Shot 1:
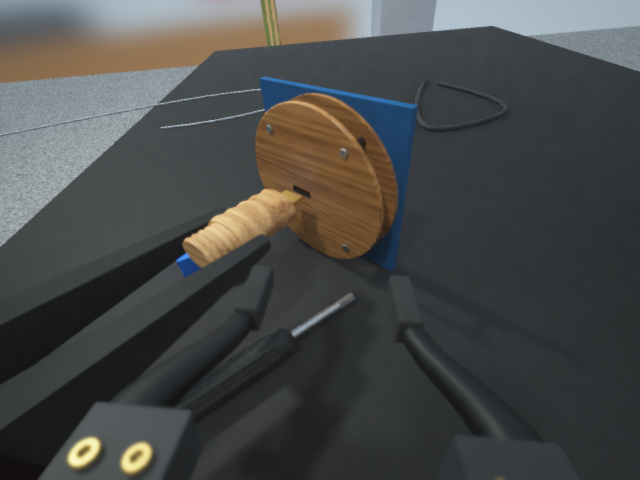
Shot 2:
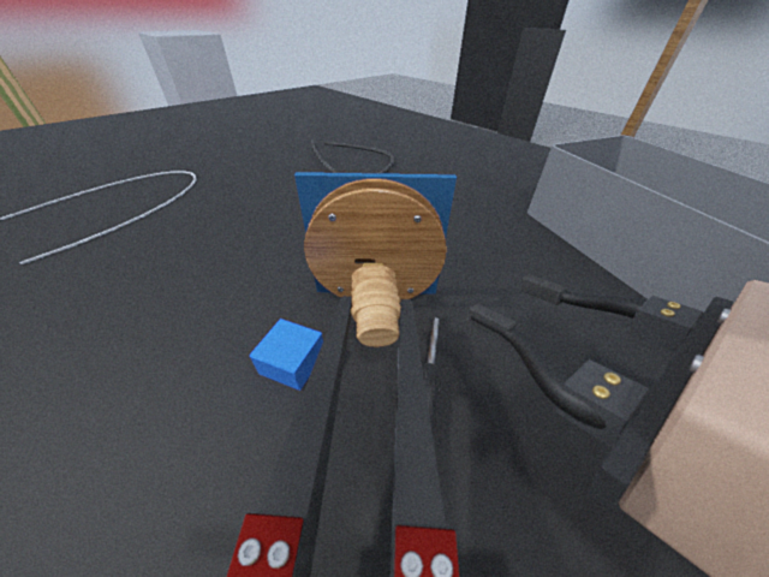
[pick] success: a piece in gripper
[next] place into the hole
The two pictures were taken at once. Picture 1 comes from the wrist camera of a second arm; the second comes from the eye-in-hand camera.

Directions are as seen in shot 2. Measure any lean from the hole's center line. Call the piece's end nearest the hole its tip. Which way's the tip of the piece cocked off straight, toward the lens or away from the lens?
Away
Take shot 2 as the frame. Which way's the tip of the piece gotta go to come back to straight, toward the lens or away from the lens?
Toward
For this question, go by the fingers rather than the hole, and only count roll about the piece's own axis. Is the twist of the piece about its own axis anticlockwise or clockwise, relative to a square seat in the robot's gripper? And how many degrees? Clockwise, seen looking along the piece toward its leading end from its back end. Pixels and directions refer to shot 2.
anticlockwise, 1 degree
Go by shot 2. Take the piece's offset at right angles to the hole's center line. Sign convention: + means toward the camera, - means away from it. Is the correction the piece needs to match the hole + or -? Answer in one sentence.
The correction is -.
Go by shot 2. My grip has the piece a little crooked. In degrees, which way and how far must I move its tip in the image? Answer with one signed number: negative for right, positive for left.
-4°
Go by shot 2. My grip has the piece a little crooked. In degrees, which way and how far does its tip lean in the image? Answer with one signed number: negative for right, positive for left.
4°
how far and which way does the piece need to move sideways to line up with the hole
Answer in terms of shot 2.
5.3 mm left
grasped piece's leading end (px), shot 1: [294, 195]
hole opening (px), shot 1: [301, 191]
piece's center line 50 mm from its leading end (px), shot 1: [218, 242]
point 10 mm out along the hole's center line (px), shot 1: [289, 199]
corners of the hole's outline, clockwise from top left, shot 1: [292, 184], [310, 192], [311, 199], [293, 191]
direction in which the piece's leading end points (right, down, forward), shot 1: [0.61, -0.50, 0.61]
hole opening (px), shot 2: [365, 261]
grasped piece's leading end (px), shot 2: [372, 264]
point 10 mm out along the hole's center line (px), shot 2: [364, 270]
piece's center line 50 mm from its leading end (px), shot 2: [377, 320]
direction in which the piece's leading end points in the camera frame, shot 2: [-0.07, -0.62, 0.78]
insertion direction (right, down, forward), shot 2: [0.01, -0.68, 0.73]
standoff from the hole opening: 10.8 mm
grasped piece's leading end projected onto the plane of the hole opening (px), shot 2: [373, 254]
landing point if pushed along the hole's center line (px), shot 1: [307, 186]
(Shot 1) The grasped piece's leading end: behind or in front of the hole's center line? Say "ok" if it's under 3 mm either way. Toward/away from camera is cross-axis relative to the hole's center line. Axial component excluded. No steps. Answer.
in front
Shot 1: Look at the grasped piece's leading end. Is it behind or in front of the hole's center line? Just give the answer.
in front
